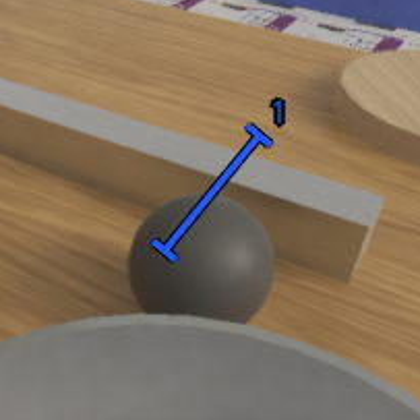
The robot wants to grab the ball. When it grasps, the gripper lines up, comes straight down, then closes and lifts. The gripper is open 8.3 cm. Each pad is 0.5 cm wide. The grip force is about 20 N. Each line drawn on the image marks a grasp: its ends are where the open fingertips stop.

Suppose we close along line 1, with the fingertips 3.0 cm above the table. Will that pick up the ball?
No.
